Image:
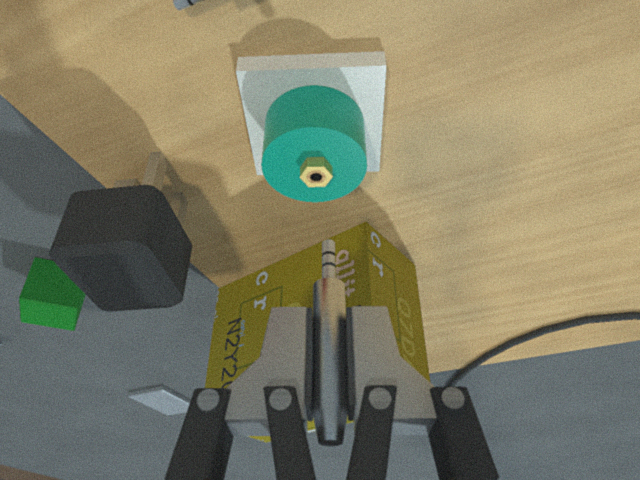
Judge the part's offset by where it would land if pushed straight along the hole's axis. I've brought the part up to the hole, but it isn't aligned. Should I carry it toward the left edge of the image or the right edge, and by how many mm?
The left edge, 3.4 mm
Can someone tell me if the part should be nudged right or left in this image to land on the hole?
It should be nudged left.
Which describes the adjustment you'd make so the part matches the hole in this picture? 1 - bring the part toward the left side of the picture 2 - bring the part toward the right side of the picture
1
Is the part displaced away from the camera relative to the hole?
Yes
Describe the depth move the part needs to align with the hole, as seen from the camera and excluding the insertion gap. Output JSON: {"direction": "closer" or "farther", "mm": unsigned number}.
{"direction": "closer", "mm": 1.3}
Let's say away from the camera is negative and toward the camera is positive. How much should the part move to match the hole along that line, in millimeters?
+1.3 mm
